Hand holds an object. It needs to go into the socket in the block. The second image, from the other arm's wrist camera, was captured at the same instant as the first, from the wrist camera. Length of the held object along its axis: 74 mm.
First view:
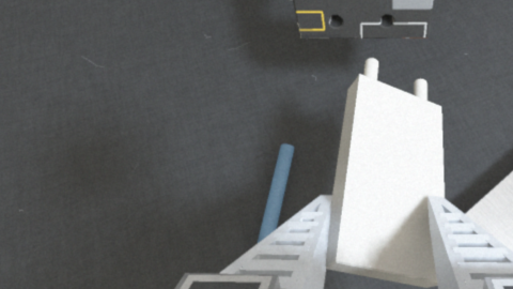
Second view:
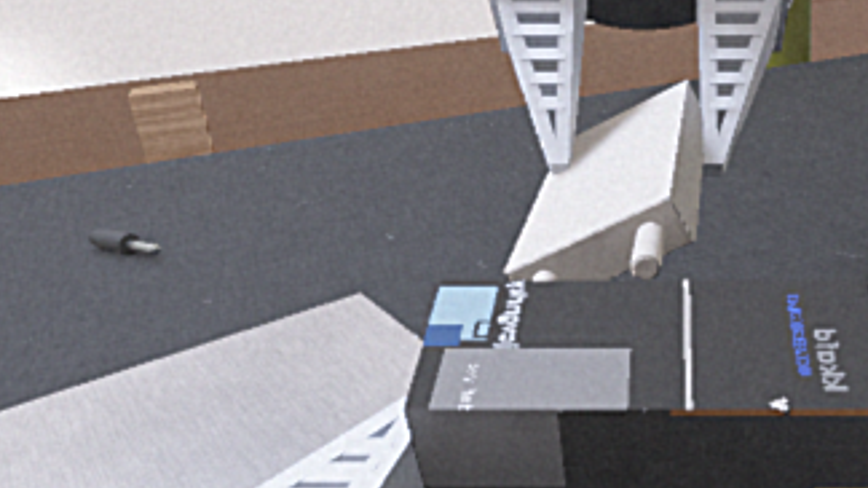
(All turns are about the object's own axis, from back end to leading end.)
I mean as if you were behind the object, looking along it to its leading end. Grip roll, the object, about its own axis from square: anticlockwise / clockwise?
Clockwise
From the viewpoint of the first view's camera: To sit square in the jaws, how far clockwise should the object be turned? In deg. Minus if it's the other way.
-28
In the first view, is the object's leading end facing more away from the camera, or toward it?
Away
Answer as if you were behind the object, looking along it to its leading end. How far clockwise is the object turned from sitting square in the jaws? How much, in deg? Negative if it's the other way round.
28
